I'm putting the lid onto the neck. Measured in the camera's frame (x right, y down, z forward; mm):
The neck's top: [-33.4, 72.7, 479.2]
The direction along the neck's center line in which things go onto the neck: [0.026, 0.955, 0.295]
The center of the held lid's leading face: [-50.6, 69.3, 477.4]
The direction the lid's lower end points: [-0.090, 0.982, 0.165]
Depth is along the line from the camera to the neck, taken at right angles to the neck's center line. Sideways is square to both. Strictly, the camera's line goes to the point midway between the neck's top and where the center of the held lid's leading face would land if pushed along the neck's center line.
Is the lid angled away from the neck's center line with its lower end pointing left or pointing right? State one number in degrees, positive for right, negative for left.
-7

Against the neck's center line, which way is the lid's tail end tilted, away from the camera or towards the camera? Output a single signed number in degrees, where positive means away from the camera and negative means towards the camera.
7

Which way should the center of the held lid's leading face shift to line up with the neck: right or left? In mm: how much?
right, 17 mm
